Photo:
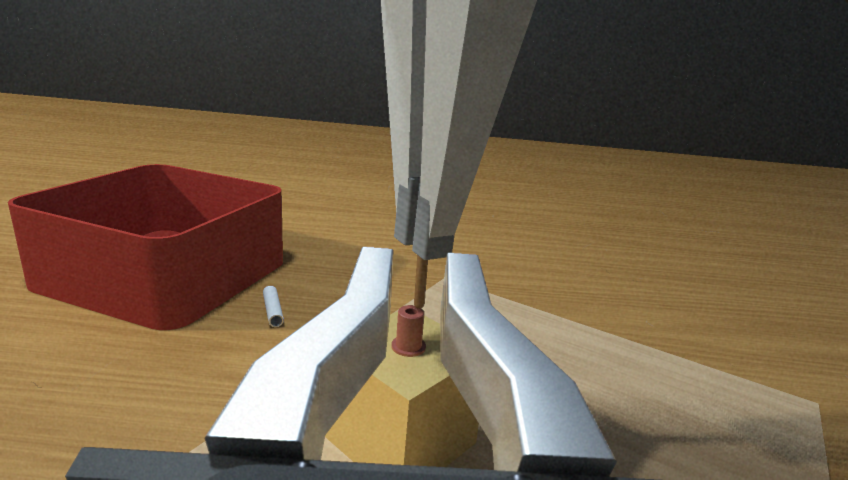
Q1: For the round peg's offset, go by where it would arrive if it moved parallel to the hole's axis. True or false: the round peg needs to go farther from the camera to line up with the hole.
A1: False
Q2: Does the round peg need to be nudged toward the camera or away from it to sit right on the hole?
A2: Toward it
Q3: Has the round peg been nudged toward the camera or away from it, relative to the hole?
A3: Away from it
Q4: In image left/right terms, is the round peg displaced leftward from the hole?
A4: No
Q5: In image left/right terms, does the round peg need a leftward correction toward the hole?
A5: Yes
